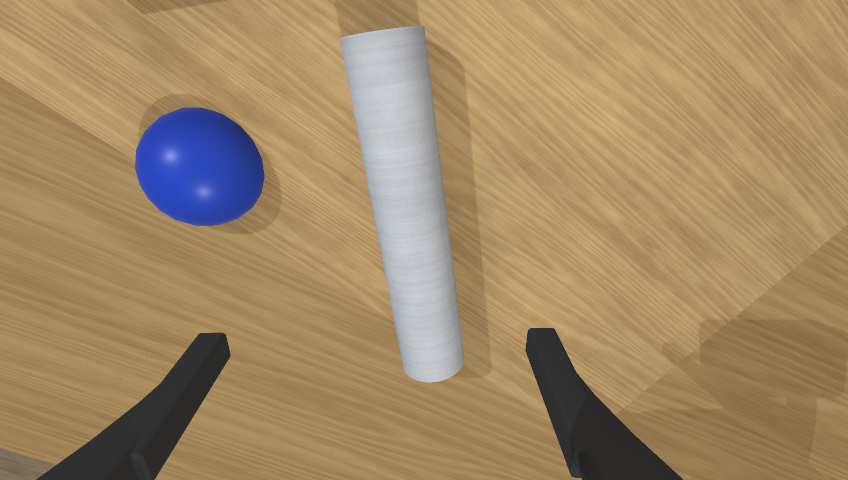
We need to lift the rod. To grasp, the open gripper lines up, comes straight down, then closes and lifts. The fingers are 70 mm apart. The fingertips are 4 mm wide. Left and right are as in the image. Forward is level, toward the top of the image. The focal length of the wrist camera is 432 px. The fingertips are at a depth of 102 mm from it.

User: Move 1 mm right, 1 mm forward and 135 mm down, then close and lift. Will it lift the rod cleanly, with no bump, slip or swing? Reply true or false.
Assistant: true

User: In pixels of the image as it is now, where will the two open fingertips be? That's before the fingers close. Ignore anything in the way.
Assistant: [334, 181] and [469, 180]

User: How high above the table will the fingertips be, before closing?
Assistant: 12 mm

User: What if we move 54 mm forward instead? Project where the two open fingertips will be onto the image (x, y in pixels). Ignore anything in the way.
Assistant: [176, 102] and [553, 99]

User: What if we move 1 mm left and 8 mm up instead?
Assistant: [210, 366] and [529, 361]

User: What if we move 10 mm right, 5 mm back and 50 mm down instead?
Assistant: [319, 266] and [521, 263]

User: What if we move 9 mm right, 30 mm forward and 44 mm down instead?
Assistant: [300, 172] and [531, 170]
